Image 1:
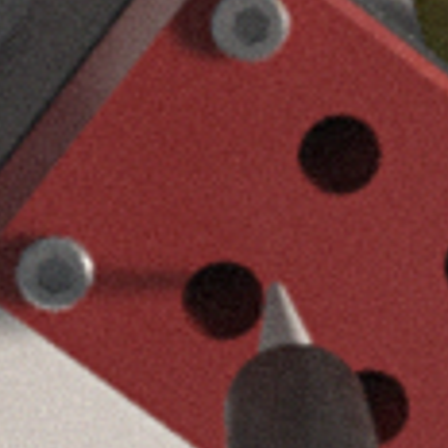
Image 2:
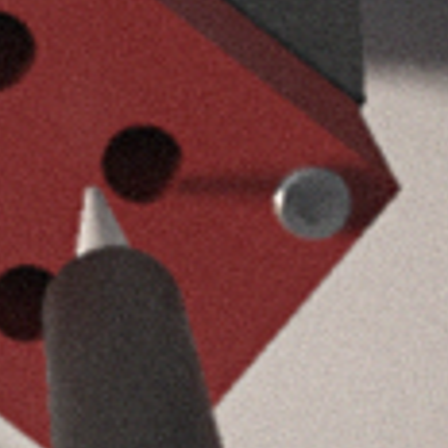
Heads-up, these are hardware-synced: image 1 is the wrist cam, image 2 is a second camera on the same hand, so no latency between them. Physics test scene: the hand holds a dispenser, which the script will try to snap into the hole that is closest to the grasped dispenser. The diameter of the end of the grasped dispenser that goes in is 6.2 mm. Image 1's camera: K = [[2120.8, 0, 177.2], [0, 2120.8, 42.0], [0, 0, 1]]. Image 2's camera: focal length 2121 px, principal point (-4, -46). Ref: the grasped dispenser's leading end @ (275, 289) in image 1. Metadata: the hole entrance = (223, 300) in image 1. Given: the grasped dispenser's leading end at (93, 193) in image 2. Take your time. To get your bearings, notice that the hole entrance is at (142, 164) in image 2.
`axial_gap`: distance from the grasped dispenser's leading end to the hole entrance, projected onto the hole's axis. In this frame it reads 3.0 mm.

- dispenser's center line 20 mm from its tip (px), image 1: (287, 362)
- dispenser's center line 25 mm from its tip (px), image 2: (109, 287)
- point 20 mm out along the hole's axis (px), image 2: (149, 232)
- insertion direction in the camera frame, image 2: [0.04, -0.16, 0.99]
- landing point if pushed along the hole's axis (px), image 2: (93, 184)
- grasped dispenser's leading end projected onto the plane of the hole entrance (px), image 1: (272, 279)
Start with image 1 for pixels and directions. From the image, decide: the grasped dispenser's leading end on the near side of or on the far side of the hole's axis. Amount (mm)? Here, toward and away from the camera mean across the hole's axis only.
1 mm to the near side
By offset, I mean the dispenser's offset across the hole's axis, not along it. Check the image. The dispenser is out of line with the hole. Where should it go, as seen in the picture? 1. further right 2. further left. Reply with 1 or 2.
2
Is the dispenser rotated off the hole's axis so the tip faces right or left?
right
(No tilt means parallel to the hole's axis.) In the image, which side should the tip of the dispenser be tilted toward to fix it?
Left
